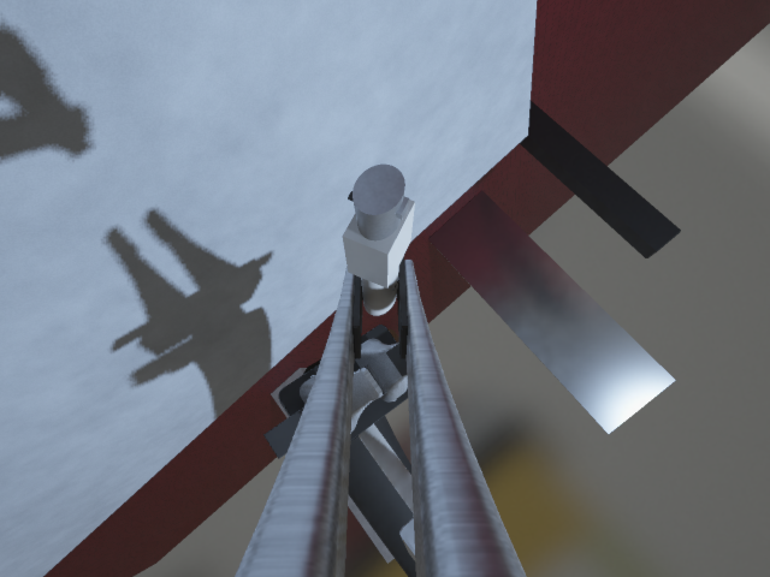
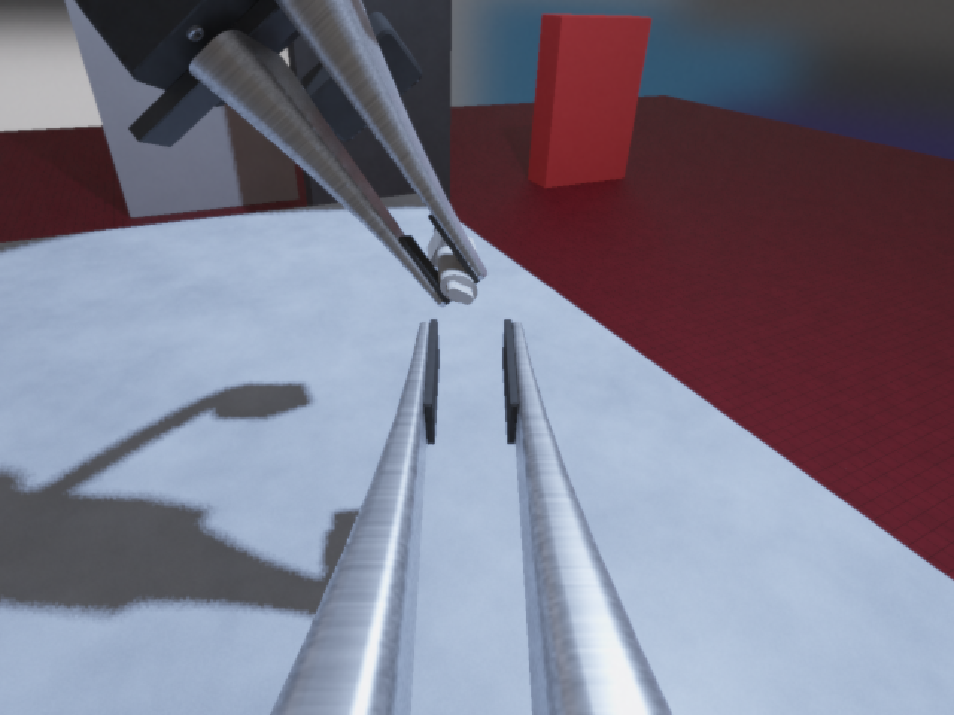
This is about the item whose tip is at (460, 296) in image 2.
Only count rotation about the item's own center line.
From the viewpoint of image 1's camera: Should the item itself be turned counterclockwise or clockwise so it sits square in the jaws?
counterclockwise
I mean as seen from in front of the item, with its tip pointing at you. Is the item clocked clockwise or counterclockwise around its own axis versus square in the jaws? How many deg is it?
25 deg counterclockwise
